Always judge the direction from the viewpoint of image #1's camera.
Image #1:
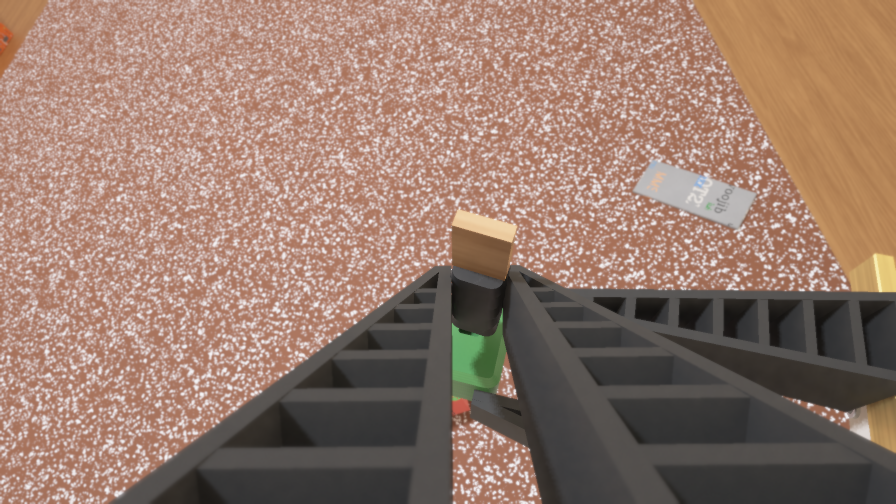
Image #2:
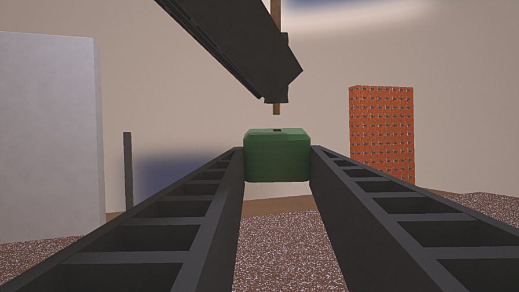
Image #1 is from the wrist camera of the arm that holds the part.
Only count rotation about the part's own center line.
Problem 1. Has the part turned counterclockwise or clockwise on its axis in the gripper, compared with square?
clockwise
